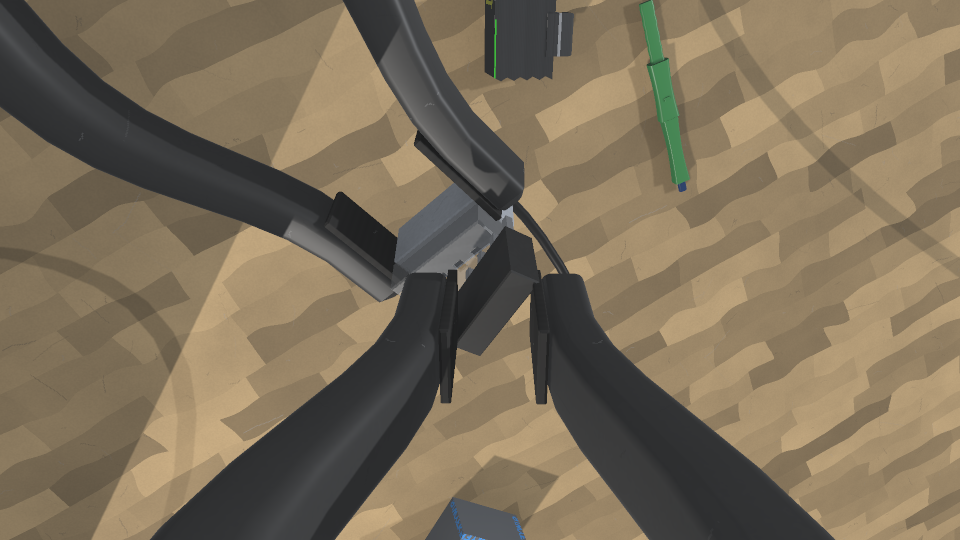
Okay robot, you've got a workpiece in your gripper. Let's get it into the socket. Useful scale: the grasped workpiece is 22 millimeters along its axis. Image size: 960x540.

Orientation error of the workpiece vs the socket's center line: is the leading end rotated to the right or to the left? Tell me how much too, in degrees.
2 deg left
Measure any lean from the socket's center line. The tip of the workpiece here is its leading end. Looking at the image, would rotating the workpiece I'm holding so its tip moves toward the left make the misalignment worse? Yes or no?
Yes
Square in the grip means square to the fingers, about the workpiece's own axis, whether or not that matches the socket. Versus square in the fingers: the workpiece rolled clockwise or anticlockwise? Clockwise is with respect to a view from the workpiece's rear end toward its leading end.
clockwise
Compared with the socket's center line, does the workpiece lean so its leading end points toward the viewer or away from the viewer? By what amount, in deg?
1 deg away
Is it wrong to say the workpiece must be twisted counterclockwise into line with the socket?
Yes
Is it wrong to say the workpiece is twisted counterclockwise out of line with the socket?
No
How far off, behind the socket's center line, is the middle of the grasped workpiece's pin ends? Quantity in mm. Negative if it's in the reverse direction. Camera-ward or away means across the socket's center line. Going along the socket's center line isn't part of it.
-7.6
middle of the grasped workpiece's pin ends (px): (488, 245)
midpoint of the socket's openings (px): (452, 272)
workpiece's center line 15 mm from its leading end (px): (492, 292)
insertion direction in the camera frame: [-0.01, -0.64, 0.77]
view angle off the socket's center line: 40 deg
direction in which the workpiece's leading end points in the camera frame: [-0.05, -0.63, 0.78]
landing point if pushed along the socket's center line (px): (488, 244)
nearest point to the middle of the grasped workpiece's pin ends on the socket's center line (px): (451, 273)
